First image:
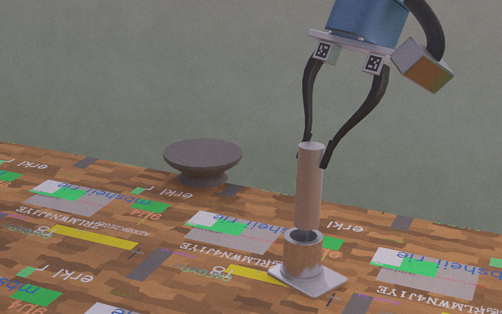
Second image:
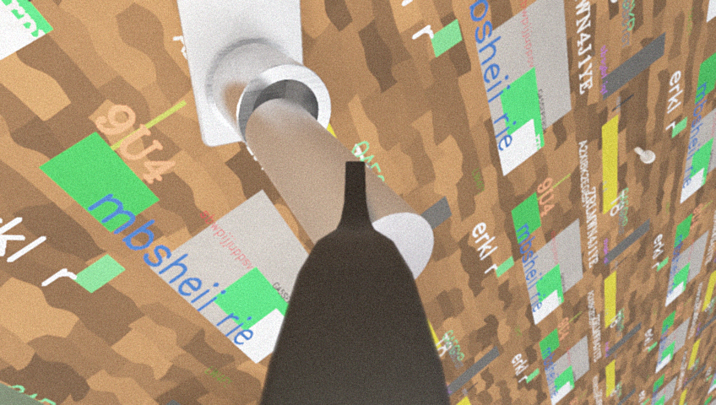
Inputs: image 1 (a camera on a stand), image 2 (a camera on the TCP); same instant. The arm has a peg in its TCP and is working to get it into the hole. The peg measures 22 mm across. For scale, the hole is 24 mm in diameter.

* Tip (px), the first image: (306, 225)
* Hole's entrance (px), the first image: (303, 235)
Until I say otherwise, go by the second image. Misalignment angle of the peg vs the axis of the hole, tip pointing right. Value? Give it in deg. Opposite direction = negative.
+3
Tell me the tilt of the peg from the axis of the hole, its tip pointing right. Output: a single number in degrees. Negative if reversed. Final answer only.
+3
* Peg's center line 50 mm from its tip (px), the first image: (310, 170)
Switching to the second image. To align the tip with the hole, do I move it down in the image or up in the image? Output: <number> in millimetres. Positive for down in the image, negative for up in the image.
-2
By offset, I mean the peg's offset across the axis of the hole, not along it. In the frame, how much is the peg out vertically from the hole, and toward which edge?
2 mm, toward the bottom edge
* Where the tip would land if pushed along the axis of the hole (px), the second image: (271, 124)
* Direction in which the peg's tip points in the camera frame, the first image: [-0.04, 0.94, 0.34]
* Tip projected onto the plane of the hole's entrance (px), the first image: (305, 232)
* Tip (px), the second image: (278, 131)
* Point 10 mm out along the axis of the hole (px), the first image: (303, 224)
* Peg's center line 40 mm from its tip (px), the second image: (327, 187)
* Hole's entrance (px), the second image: (286, 114)
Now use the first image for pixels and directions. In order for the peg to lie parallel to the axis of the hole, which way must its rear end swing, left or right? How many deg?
Left, 1°
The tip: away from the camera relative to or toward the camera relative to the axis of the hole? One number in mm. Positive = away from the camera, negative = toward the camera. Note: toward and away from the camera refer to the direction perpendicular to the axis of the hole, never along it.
+6
